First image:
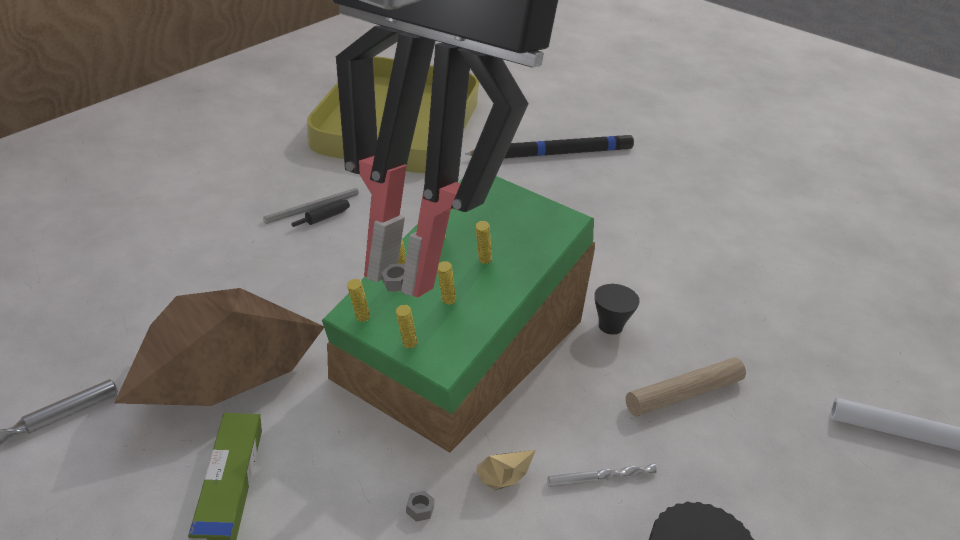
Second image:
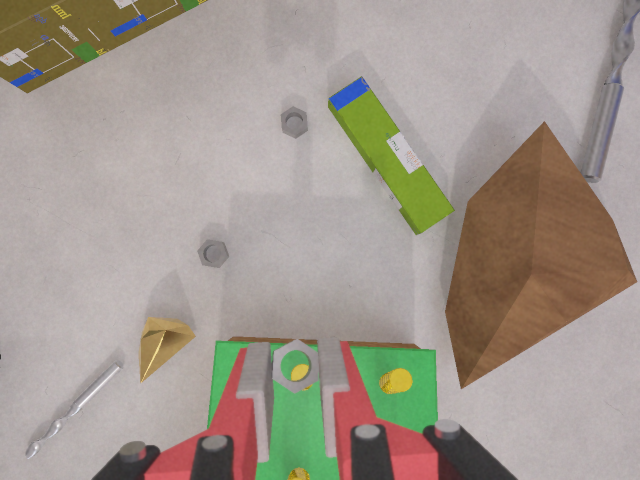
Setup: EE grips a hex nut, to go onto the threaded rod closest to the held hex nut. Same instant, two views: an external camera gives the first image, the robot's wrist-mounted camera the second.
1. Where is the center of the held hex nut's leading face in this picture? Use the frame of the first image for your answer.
(397, 282)
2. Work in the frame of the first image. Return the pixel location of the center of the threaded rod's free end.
(403, 310)
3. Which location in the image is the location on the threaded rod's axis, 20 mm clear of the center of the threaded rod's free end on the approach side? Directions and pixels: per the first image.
(397, 285)
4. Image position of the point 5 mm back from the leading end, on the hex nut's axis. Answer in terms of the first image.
(396, 275)
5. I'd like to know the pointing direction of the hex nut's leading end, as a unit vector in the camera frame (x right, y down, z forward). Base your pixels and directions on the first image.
[0.11, 0.76, 0.64]
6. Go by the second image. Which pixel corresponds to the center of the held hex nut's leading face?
(294, 365)
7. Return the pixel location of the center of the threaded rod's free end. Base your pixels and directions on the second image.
(302, 375)
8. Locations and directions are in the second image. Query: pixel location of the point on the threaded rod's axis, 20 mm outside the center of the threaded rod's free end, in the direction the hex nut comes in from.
(301, 371)
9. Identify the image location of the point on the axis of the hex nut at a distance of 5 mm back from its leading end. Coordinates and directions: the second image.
(295, 365)
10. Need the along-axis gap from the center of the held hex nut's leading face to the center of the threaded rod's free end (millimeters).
24.7 mm
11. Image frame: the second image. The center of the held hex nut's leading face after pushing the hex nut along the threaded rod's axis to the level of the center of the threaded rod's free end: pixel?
(296, 370)
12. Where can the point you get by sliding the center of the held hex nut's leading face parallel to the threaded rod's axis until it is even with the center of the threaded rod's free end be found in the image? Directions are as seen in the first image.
(404, 314)
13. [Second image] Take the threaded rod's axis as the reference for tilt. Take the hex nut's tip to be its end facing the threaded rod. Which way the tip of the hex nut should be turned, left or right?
It should be turned to the right.
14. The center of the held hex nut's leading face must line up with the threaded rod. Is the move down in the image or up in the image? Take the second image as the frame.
Down
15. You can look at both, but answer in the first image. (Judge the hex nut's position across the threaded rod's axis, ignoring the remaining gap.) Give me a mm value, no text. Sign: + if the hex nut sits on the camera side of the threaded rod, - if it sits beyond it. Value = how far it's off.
2.5
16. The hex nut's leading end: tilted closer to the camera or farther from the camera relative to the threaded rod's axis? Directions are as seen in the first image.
Closer
